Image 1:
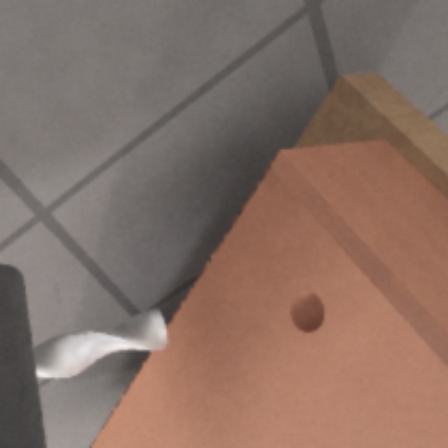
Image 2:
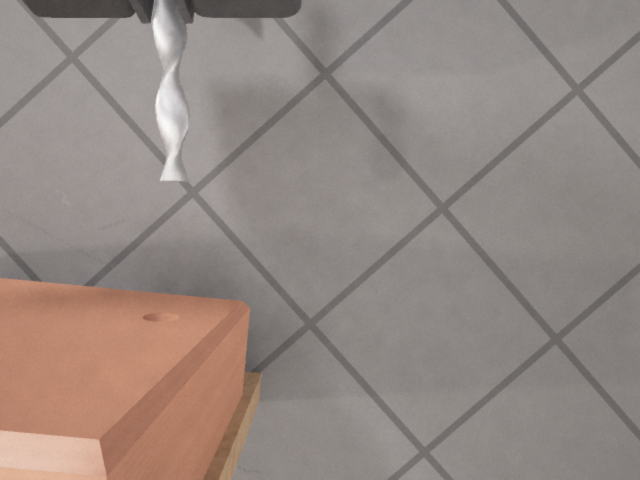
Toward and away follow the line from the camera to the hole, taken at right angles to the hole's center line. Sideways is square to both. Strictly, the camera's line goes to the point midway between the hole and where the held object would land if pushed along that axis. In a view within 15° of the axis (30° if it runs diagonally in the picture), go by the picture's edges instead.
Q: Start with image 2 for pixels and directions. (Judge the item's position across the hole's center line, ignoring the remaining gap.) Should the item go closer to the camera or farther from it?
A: Closer

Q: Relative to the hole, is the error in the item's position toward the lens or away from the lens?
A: Away from the lens

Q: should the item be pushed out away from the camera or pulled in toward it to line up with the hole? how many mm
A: pulled in toward the camera, 1 mm

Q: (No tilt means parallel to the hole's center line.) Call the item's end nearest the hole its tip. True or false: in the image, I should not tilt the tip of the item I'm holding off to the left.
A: False

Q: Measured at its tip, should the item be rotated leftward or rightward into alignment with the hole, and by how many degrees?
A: Leftward, 6°

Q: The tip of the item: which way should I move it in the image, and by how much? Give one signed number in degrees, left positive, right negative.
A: 6°
